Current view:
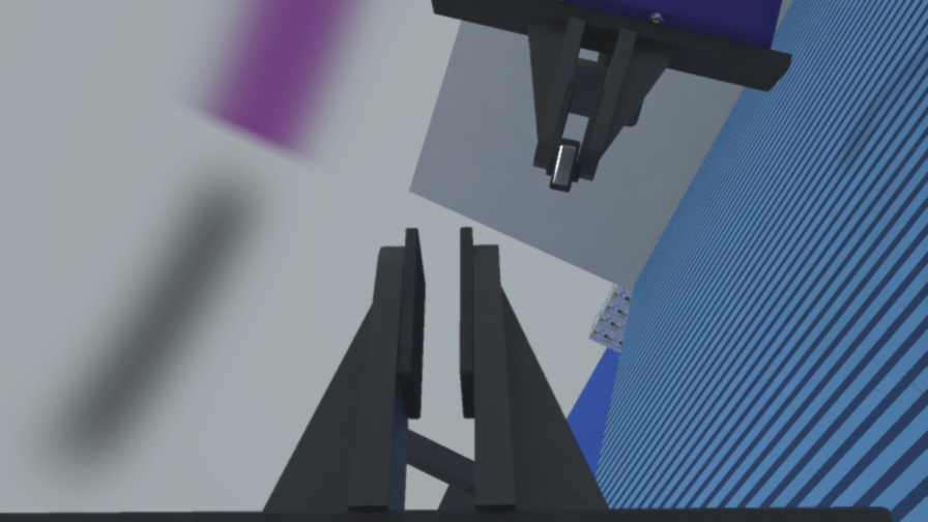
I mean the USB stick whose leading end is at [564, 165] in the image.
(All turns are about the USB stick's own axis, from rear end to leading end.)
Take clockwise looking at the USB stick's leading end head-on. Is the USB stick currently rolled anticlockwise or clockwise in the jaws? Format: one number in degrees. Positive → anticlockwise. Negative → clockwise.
3
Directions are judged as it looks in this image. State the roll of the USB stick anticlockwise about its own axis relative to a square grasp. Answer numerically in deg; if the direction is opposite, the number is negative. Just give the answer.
3
